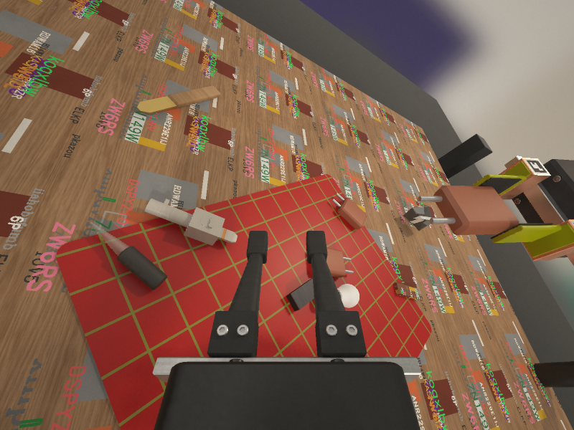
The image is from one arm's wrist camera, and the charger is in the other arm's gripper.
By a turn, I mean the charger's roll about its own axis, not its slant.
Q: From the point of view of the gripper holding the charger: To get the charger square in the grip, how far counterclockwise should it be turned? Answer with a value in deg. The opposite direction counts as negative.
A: 5
